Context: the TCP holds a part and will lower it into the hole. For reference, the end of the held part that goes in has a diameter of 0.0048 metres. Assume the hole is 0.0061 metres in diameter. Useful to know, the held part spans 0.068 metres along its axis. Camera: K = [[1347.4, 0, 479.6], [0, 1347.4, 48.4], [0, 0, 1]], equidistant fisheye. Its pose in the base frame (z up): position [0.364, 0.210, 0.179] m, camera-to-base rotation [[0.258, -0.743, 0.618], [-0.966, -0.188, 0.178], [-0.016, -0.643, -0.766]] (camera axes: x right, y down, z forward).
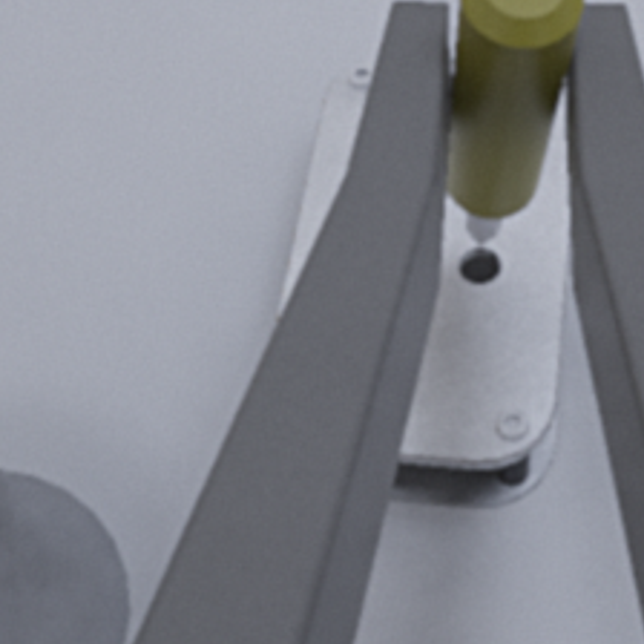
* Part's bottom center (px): (479, 243)
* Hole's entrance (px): (480, 265)
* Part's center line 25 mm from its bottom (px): (492, 170)
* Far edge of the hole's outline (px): (479, 247)
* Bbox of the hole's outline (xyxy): [458, 247, 501, 284]
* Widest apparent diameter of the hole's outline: 44 px
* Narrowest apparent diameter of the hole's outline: 37 px
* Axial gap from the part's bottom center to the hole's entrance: 3.3 mm
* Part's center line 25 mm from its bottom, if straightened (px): (476, 136)
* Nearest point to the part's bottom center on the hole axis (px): (479, 253)
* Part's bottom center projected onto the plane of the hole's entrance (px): (480, 255)
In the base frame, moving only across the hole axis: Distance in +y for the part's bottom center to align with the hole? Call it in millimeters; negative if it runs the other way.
-0.4
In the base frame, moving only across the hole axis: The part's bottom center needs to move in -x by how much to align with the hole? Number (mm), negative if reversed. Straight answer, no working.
1.6
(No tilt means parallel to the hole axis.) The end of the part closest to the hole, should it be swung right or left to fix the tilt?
It should be swung right.
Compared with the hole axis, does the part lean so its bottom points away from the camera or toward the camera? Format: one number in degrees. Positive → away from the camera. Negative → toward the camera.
11.2
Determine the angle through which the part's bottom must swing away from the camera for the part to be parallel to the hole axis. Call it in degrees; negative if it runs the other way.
-11.2
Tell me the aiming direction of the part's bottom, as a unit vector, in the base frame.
[0.17, 0.12, -0.98]
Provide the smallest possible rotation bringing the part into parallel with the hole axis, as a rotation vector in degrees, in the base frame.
[-7, 10, 0]
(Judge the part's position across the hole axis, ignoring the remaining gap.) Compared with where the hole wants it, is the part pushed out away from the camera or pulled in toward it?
Pushed out
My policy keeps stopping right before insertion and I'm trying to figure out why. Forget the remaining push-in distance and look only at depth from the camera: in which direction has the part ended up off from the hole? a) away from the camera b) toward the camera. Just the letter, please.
a
